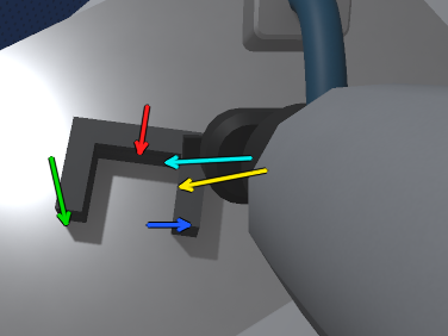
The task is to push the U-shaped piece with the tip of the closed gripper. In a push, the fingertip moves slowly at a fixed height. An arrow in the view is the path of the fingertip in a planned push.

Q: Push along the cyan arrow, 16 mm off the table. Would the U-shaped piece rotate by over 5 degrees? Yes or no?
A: No
